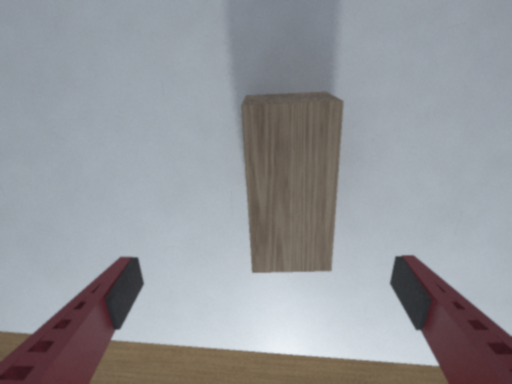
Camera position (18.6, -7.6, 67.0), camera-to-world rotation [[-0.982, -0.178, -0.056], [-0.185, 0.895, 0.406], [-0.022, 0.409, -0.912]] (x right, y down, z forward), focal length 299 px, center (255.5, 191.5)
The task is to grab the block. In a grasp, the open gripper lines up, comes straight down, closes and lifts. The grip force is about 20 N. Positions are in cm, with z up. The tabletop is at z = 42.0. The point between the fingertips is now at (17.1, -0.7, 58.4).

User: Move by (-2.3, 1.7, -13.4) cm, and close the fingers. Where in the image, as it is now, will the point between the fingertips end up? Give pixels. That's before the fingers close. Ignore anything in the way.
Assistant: (288, 182)

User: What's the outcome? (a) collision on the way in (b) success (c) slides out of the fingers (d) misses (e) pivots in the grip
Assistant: b

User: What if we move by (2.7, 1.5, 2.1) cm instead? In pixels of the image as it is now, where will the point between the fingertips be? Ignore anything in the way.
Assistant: (172, 338)

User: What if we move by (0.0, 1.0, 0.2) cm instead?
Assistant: (260, 294)

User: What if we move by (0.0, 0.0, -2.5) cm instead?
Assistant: (264, 232)

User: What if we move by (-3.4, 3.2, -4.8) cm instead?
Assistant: (313, 269)

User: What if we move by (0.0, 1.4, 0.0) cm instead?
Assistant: (258, 298)

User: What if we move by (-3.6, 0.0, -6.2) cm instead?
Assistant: (328, 208)

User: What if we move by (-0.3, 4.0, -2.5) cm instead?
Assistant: (254, 302)

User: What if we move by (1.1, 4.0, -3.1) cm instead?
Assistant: (229, 287)
